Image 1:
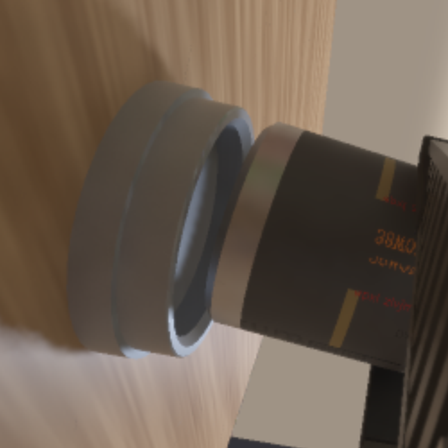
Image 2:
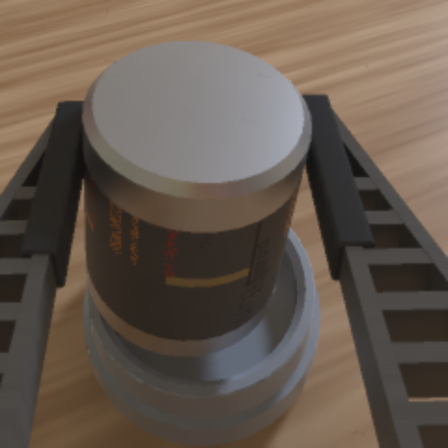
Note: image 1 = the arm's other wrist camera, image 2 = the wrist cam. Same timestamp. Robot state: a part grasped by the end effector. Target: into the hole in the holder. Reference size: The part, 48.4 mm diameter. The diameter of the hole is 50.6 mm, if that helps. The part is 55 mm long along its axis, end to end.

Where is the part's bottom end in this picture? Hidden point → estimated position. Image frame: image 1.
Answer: (241, 218)
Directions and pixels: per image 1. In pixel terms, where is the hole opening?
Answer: (218, 231)
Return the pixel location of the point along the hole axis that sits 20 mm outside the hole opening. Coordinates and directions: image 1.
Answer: (302, 248)
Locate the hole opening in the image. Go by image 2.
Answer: (200, 275)
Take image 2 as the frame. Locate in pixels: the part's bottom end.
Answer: (181, 265)
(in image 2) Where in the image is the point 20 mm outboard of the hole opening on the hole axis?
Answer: (198, 225)
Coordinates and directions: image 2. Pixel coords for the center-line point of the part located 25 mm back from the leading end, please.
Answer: (188, 199)
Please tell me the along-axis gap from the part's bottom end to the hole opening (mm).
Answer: 5
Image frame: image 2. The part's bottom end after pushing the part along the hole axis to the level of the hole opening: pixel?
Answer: (181, 277)
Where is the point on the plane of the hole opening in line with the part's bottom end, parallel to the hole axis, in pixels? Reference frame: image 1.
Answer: (220, 213)
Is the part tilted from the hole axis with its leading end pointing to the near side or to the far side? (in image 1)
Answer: near side
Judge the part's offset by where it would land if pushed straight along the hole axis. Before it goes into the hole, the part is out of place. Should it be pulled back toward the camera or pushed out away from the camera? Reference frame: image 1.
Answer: Pushed out
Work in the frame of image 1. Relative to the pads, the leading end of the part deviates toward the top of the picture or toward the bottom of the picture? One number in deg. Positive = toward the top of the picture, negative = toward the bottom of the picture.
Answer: +6
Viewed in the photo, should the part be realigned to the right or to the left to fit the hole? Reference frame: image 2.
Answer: Right
